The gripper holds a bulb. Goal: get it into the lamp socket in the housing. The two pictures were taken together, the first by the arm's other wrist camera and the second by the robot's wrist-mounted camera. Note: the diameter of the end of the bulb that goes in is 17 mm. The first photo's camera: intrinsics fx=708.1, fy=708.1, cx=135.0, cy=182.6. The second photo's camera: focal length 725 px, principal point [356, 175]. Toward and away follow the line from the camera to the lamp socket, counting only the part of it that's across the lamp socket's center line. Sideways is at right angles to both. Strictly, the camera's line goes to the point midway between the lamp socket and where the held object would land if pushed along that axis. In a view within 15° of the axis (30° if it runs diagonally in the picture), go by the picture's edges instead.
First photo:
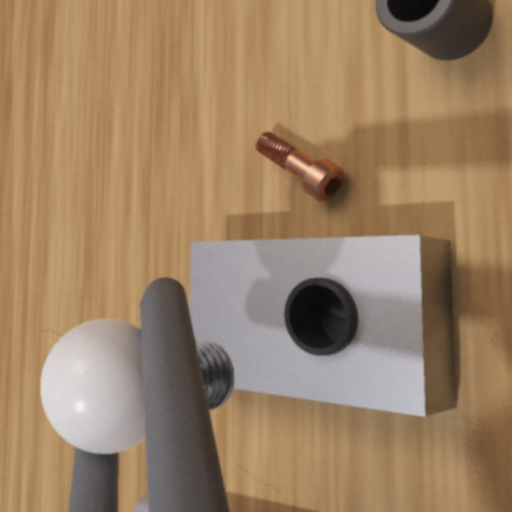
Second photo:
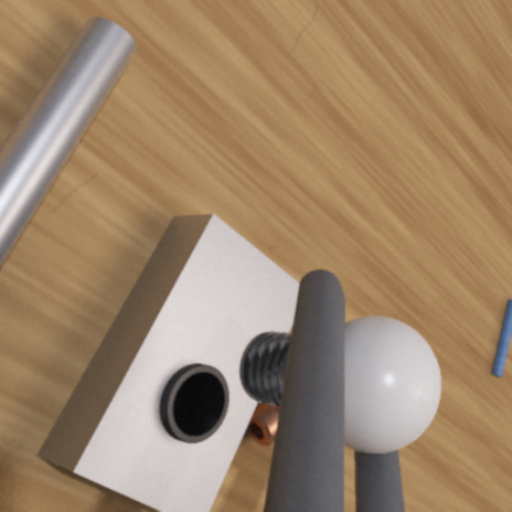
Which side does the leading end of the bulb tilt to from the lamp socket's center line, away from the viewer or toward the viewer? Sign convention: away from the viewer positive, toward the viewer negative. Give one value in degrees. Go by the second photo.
-1
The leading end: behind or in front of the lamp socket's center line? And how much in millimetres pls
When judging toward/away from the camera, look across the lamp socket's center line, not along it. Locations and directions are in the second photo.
in front, 11 mm
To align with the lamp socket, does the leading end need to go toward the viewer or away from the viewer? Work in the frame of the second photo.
away
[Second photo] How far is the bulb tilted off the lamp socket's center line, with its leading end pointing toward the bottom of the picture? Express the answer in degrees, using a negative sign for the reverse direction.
1
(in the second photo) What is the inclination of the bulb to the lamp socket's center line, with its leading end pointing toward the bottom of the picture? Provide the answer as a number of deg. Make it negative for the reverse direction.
1
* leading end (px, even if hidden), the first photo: [209, 374]
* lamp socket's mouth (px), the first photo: [316, 316]
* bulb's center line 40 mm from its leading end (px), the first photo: [87, 386]
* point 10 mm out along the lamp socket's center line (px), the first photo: [297, 316]
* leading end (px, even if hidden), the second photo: [264, 365]
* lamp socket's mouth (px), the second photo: [199, 403]
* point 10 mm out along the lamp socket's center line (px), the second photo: [221, 409]
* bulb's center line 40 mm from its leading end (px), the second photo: [393, 386]
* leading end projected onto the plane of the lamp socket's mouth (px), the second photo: [178, 351]
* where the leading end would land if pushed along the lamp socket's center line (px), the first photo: [288, 365]
